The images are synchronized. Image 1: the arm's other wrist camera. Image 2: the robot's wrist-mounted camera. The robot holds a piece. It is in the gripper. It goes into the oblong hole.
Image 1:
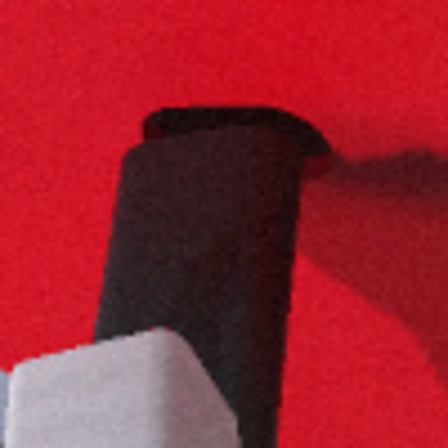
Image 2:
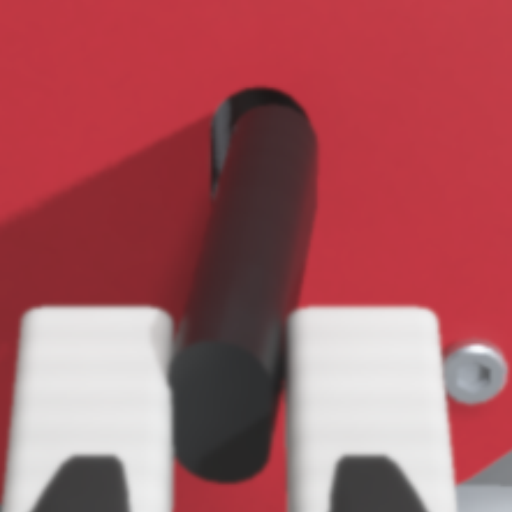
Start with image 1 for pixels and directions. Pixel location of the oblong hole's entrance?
[235, 146]
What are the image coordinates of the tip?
[211, 163]
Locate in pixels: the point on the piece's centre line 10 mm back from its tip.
[192, 314]
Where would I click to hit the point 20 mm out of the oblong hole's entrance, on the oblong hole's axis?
[126, 438]
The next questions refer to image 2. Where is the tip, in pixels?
[274, 173]
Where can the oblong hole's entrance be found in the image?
[260, 167]
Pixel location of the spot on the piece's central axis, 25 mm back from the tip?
[224, 392]
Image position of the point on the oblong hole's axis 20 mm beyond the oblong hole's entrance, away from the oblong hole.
[251, 288]
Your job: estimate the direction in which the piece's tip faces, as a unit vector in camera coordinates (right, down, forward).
[0.14, -0.65, 0.74]
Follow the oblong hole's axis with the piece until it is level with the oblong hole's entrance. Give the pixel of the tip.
[275, 162]
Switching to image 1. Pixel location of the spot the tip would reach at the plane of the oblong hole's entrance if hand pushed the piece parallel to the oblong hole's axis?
[222, 134]
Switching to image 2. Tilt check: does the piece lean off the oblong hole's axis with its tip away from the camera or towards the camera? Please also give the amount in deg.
Towards, 10 deg
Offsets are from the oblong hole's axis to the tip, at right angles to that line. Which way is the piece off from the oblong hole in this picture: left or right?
right
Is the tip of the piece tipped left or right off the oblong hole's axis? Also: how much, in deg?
Right, 5 deg
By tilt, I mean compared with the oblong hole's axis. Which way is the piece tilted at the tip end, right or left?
Right
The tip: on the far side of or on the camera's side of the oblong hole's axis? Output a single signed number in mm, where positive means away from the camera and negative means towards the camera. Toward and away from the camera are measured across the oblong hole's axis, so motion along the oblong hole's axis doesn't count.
-0.4
